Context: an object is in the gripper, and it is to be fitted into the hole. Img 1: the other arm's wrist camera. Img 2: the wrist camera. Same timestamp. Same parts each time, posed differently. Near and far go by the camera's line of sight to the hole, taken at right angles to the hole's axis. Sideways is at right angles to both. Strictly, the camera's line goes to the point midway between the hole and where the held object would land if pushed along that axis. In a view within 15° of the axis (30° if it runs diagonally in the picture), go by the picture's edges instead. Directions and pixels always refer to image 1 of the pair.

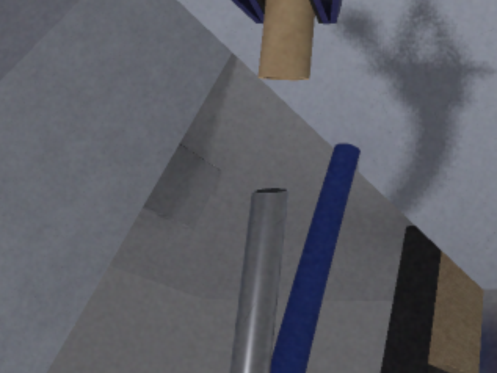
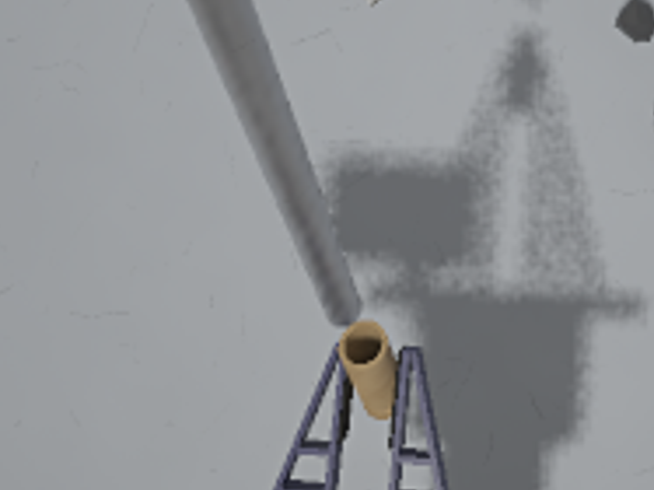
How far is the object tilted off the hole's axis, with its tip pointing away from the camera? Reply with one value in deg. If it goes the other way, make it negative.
0
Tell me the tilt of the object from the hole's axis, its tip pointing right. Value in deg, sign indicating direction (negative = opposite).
1
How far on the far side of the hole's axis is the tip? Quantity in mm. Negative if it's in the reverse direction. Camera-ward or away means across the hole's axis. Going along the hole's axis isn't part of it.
-1.3

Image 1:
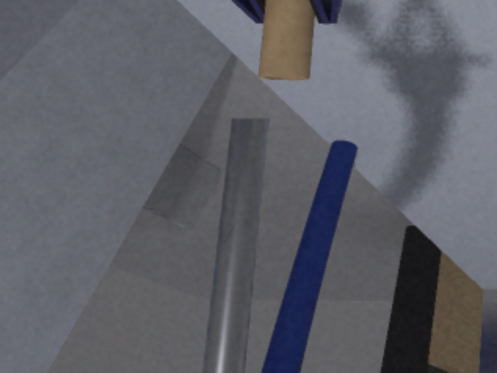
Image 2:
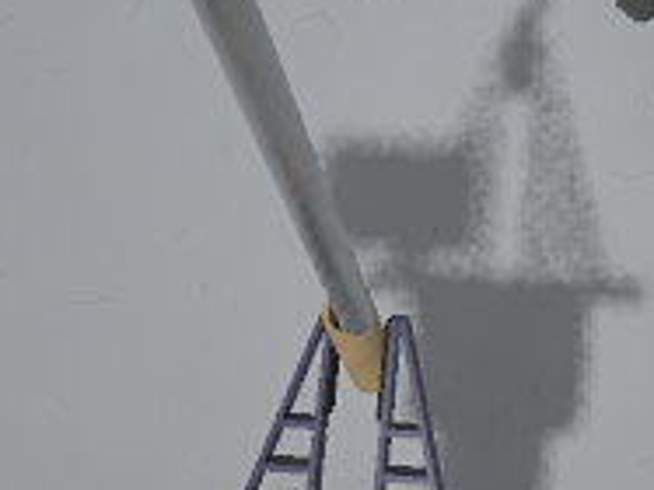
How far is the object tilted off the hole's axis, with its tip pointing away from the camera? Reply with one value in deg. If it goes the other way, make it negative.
0
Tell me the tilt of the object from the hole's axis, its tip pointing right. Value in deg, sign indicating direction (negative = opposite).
0
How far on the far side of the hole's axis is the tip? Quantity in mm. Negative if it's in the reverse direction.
-2.0

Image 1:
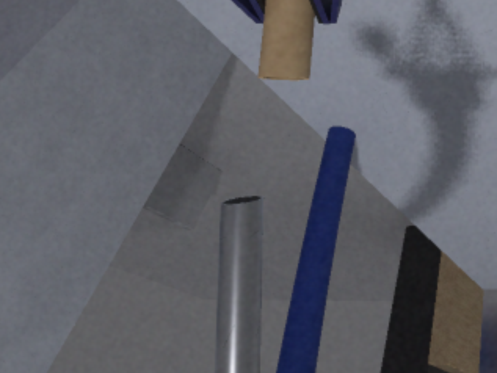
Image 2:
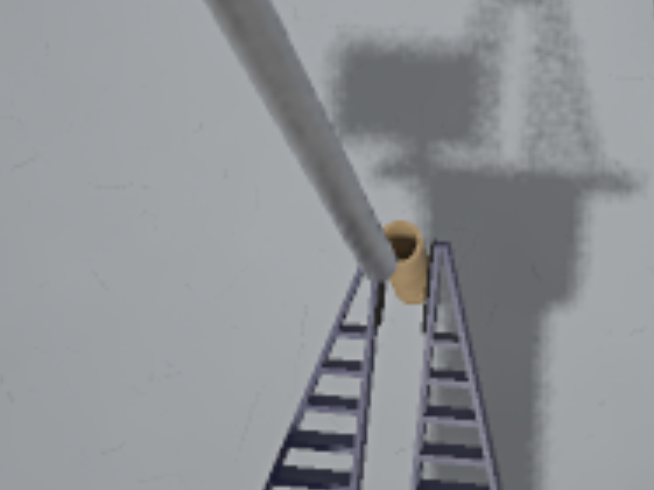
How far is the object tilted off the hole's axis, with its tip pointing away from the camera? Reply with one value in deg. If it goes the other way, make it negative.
-1
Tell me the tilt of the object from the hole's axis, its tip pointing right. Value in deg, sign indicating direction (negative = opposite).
-4
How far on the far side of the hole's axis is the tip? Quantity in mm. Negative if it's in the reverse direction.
-10.6
